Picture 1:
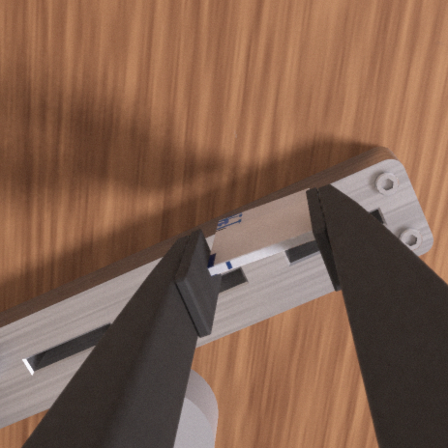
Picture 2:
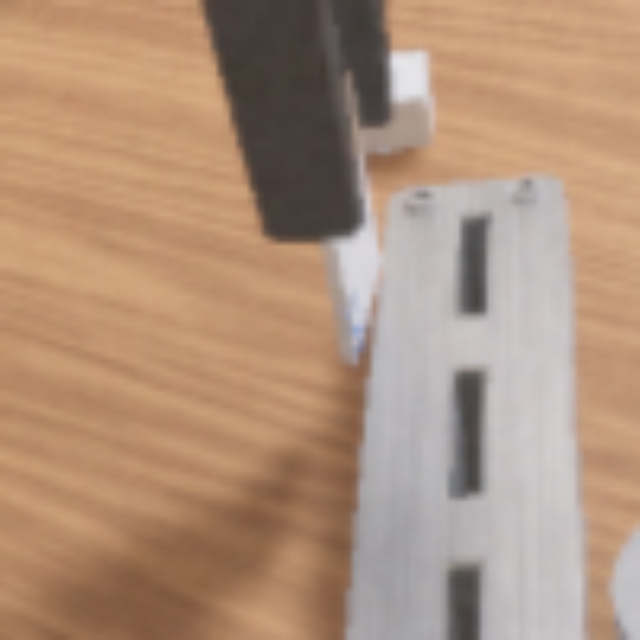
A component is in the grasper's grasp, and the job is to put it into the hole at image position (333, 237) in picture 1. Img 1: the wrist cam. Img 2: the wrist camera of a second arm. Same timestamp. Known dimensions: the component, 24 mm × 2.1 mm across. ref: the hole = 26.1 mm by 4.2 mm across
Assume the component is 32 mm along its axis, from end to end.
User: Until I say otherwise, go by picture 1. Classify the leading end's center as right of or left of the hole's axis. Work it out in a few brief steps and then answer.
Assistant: Leading end at (265, 208), hole at (333, 237)
Gap along the axis ≈ 2.0 mm
Pushed straight in, it lands at (265, 205)
Its miss has a component of 64.3 px left
Scale that way ≈ 3.96 px/mm
Offset = 64.3 / 3.96 = 16.2 mm
So: Left

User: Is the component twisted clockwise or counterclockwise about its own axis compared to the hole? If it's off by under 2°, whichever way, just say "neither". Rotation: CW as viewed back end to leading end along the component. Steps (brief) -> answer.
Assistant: Across its leading end, its midline runs from (220, 224) to (310, 191)
Matched to the hole, that would run from (221, 227) to (309, 188)
So it's rolled about 4° clockwise
So: Clockwise

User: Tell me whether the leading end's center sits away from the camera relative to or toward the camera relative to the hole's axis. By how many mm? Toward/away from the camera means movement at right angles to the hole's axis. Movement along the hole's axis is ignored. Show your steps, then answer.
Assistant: Picture 1: leading end at (265, 208), hole at (333, 237)
Picture 2: leading end at (362, 309), hole at (471, 263)
Let g be the gap along the axis, d the offset away from picture 1's camera, and s the offset to the right in picture 1
s ≈ -16.3 mm
In picture 1 it looks -11.2 mm out along the axis: 0.34 g + 0.93 d + 0.13 s = -11.2
In picture 2 it looks -4.2 mm out along the axis: 0.84 g - 0.21 d + 0.5 s = -4.2
Solving: g = 2.1 mm, d = -10.5 mm
So: Toward, 10.5 mm

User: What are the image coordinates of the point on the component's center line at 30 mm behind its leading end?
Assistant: (263, 249)

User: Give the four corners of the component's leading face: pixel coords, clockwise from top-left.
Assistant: (218, 220), (309, 187), (311, 195), (221, 227)

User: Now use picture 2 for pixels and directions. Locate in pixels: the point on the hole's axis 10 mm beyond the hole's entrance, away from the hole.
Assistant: (464, 204)

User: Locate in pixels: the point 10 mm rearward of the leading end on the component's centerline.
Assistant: (351, 249)

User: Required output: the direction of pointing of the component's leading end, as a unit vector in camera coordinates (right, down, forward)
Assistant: [0.02, 0.78, 0.63]

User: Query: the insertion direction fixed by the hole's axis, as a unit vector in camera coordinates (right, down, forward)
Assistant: [0.02, 0.78, 0.63]

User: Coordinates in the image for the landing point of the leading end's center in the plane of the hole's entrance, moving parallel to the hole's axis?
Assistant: (364, 321)
